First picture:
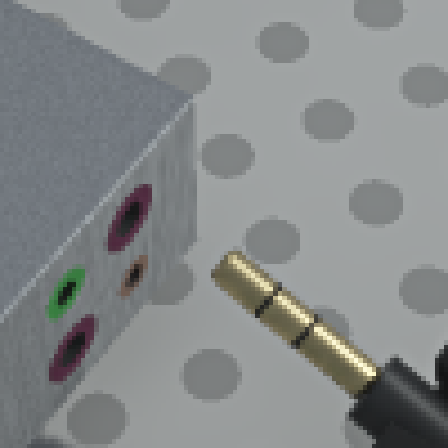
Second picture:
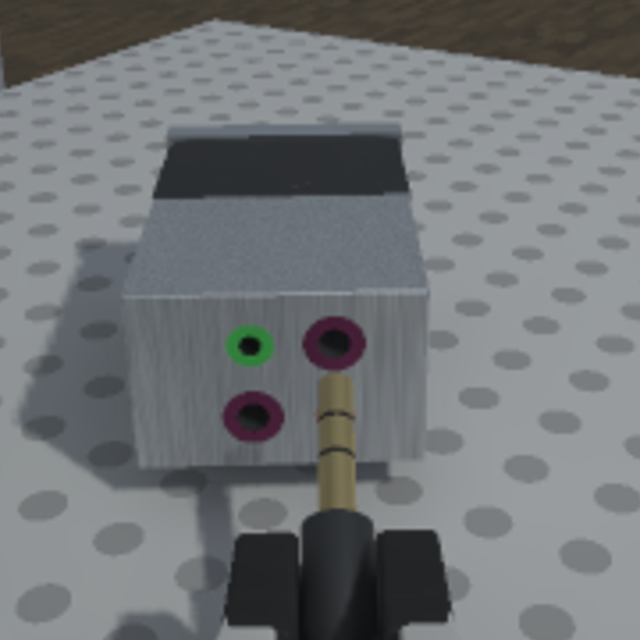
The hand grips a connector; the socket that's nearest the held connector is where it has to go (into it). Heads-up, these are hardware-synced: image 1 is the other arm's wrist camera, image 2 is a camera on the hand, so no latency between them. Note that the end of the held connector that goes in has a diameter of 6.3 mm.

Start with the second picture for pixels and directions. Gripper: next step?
Swing the connector's tail end 20 deg towards the camera, pivoting on its tip. Move the connector 0.003 m away from the camera. Then push it straight in.
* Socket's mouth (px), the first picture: (129, 218)
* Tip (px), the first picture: (220, 261)
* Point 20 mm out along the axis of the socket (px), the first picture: (234, 277)
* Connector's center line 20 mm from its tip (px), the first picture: (320, 344)
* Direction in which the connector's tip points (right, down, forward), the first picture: [-0.77, -0.63, 0.04]
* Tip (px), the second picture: (335, 380)
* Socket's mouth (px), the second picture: (334, 343)
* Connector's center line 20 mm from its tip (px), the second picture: (336, 475)
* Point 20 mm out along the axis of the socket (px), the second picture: (336, 400)
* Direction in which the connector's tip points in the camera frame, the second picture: [-0.02, -0.68, 0.73]
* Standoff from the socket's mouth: 0.017 m
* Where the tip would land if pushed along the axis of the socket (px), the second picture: (333, 332)
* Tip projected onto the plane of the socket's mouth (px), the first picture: (128, 210)
